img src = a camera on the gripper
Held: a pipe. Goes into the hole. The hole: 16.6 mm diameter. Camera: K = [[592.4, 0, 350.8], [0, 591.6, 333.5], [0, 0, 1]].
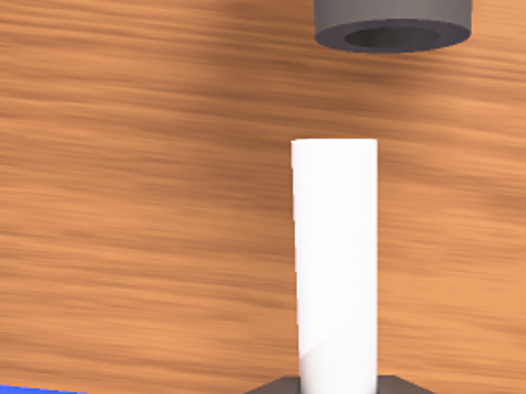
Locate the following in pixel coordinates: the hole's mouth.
[392, 38]
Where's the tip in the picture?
[334, 140]
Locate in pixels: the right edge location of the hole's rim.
[440, 37]
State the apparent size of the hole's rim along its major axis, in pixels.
97
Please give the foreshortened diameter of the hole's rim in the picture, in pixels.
21
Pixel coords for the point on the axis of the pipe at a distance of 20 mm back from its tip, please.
[336, 247]
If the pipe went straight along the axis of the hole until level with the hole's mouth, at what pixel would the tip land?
[332, 46]
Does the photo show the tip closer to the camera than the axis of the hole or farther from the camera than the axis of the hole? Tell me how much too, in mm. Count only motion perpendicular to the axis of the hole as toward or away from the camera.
6.2 mm farther
